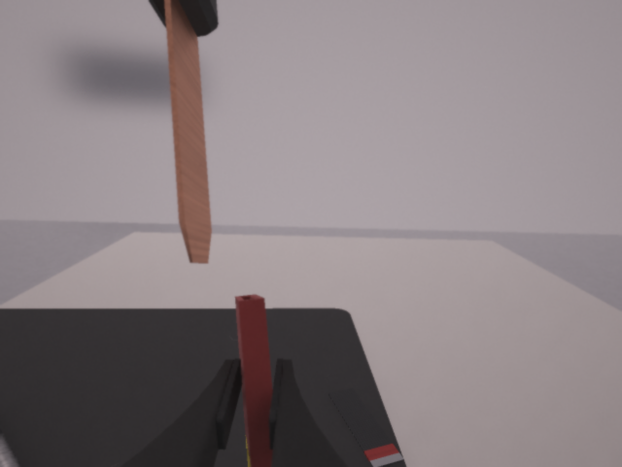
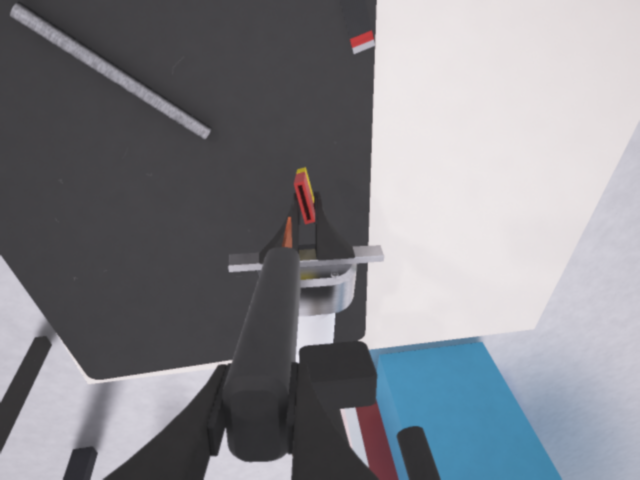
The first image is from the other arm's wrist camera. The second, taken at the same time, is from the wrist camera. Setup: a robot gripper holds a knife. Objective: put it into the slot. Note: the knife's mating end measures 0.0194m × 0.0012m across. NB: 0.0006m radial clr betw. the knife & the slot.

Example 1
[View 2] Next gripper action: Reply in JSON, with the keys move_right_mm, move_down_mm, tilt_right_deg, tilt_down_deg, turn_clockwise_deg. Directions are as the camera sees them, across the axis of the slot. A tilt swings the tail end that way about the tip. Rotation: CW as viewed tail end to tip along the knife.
{"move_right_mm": 7.5, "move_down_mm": -13.1, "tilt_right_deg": 0, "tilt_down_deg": 0, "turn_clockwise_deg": -14}
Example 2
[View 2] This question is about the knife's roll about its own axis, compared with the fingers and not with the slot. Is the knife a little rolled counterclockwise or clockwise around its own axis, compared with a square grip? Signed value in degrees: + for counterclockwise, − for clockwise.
0
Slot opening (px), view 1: (248, 297)
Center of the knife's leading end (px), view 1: (199, 263)
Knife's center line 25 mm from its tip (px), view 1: (192, 152)
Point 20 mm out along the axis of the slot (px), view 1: (241, 218)
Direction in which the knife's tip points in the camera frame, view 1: [0.10, 0.99, -0.10]
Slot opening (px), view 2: (304, 203)
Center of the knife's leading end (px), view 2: (290, 230)
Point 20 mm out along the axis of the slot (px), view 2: (303, 211)
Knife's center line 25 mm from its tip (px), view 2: (288, 245)
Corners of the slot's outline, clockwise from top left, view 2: (297, 185), (301, 184), (311, 219), (307, 220)
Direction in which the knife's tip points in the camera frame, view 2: [-0.02, -0.31, 0.95]
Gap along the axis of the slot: 0.0090 m
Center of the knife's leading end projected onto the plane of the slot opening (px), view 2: (291, 225)
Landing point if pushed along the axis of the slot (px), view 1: (202, 304)
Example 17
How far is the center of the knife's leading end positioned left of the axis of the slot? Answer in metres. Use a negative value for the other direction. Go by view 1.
0.0104
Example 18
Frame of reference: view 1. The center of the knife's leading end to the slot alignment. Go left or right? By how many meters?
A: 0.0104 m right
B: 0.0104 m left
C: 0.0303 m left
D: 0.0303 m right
A
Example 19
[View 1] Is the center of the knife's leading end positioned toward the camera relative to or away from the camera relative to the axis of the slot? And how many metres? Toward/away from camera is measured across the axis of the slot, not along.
0.0109 m toward
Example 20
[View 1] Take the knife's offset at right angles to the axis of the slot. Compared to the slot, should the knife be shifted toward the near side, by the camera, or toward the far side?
Toward the far side, 10.9 mm.
